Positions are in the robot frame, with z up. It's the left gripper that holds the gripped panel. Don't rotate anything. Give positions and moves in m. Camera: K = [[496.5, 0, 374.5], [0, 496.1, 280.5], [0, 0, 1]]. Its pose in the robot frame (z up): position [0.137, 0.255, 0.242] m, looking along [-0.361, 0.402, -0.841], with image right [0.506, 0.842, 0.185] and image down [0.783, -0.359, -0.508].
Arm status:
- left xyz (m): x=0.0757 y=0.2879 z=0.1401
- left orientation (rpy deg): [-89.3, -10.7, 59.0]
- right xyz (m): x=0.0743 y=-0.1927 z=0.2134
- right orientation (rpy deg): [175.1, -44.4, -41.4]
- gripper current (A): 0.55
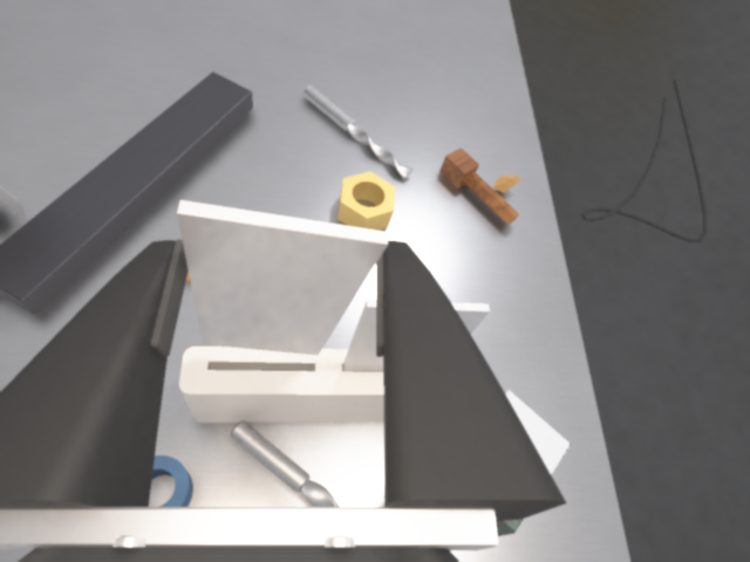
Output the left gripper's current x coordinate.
0.0757
